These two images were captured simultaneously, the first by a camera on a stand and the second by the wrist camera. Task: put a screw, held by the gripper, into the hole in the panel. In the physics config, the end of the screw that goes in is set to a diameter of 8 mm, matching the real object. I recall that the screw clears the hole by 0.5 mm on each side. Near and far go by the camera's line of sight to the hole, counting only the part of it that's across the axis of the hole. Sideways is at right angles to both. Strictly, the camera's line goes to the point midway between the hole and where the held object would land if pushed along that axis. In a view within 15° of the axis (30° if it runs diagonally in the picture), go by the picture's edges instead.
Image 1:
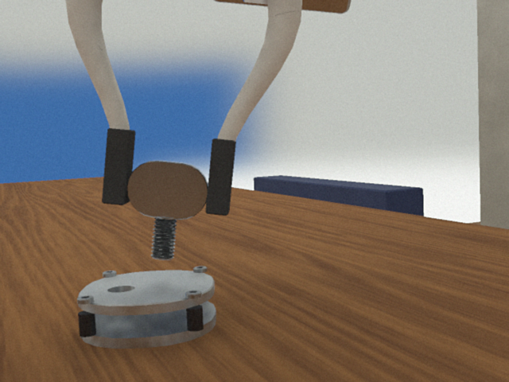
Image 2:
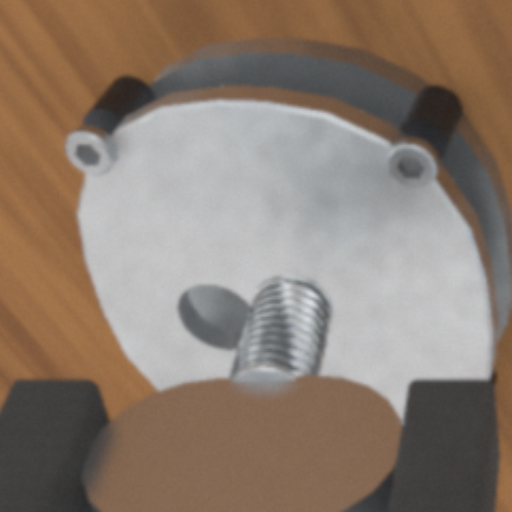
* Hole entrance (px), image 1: [121, 289]
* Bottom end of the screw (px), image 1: [162, 257]
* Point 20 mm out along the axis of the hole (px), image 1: [117, 228]
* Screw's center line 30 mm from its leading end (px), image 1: [170, 170]
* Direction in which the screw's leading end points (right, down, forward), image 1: [-0.10, 0.99, 0.08]
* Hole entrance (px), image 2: [218, 317]
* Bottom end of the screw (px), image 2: [294, 304]
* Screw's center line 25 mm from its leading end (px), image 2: [246, 482]
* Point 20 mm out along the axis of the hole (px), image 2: [147, 442]
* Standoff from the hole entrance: 8.0 mm
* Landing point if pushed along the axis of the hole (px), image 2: [318, 257]
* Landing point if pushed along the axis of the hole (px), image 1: [163, 280]
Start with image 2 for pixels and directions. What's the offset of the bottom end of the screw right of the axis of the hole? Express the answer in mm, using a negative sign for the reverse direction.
+6.1
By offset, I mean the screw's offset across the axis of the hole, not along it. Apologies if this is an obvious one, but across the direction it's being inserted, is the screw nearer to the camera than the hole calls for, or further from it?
nearer
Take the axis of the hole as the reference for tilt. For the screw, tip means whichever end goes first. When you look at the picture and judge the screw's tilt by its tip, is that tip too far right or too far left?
The tip is too far left.
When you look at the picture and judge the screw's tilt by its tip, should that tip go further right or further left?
The tip should go further right.
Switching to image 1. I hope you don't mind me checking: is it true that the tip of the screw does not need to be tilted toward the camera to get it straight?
No
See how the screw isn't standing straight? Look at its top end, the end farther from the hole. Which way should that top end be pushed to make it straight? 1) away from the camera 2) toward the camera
1
